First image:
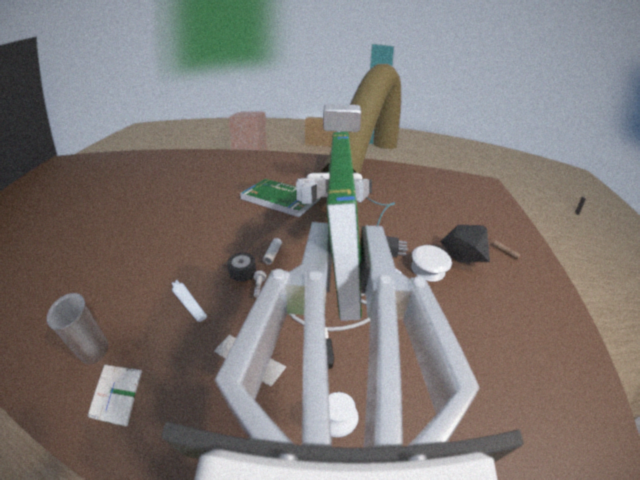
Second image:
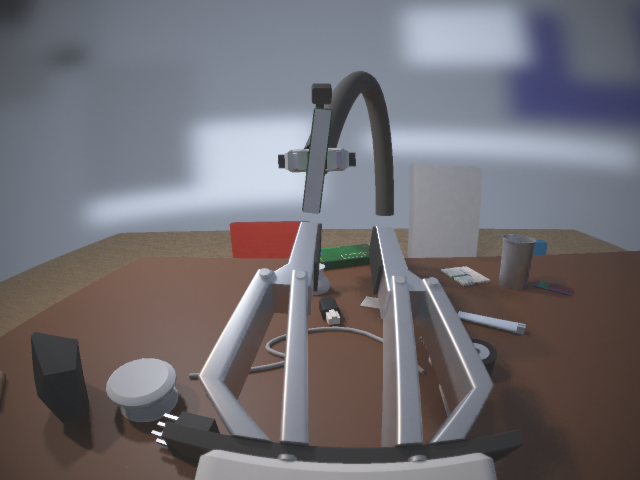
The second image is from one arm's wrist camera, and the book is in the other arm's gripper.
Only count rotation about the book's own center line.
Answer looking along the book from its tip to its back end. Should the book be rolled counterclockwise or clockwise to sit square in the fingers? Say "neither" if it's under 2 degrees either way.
Counterclockwise
